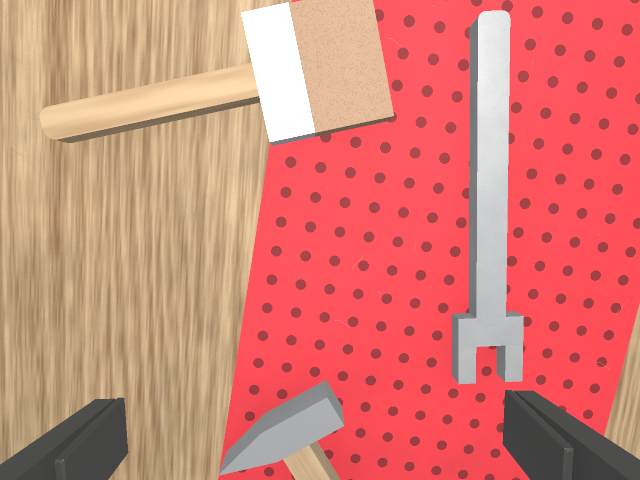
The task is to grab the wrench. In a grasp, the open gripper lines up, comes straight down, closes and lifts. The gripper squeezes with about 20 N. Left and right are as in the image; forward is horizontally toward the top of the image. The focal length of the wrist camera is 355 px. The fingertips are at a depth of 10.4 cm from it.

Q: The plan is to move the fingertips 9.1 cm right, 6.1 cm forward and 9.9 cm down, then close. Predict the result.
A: The fingers miss it, and close on air.
